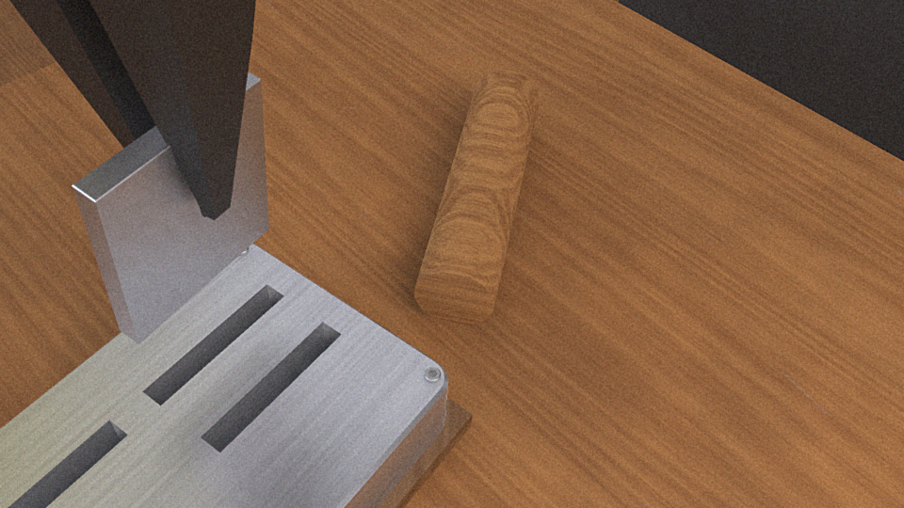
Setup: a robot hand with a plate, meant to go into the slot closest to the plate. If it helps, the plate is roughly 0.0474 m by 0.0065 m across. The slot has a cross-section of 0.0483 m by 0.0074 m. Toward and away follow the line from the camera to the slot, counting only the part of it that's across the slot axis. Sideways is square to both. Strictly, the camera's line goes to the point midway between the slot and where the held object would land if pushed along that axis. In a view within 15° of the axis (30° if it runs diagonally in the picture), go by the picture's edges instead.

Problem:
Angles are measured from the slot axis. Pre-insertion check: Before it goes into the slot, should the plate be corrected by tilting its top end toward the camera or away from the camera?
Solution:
Its top end should be tilted 6° away from the camera.
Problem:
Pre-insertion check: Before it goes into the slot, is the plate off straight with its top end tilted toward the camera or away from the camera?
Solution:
Its top end is tilted 6° toward the camera.
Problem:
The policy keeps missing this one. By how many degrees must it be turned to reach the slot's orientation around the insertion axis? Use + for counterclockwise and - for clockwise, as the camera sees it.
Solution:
-3°
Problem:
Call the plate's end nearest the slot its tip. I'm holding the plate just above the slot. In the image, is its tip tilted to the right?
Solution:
No
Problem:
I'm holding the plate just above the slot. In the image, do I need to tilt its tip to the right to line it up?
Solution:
Yes
